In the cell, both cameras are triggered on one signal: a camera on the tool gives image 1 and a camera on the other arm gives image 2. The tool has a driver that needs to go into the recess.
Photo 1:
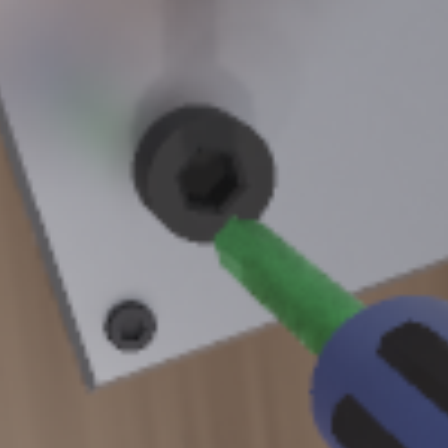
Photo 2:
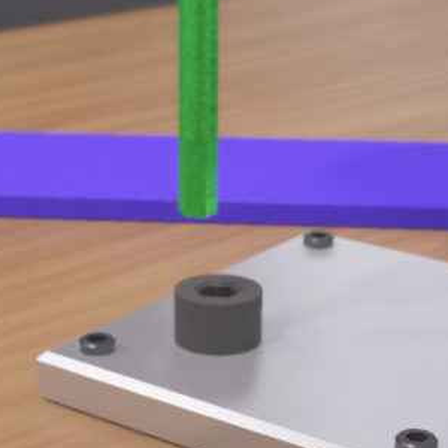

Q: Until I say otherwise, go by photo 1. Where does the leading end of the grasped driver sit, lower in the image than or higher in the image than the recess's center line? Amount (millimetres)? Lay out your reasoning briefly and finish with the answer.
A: Leading end at x=239, y=243, recess at x=211, y=180
Gap along the axis ≈ 10.8 mm
Pushed straight in, it lands at x=210, y=217
Its miss has a component of 36.4 px toward the bottom of the picture
Scale that way ≈ 11.14 px/mm
Offset = 36.4 / 11.14 = 3.3 mm
Answer: 3.3 mm lower
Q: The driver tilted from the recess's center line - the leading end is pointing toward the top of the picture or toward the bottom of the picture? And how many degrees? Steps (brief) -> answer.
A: Leading end at x=239, y=243
50 mm back along its center line: x=440, y=418
If it were straight, that would be at x=440, y=418
The difference has a component of 0.0 px toward the top of the picture
At about 15.62 px/mm, that's 0.0 / 15.62 = 0.0 mm
Its rear end leans asin(0.0 / 50) = 0° that way
Answer: 0°
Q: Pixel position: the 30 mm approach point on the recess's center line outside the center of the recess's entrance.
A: x=305, y=255
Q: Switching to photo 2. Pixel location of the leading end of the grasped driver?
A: x=197, y=213
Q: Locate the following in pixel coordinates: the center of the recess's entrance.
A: x=218, y=289
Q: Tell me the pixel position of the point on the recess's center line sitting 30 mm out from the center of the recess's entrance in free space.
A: x=220, y=59
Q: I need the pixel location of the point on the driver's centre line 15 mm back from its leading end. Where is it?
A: x=198, y=96
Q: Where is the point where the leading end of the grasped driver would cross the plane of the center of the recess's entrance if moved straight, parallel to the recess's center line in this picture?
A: x=197, y=293
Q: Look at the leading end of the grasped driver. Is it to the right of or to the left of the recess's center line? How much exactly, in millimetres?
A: 2.7 mm left
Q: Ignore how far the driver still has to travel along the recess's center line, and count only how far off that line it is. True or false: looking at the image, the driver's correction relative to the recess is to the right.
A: True
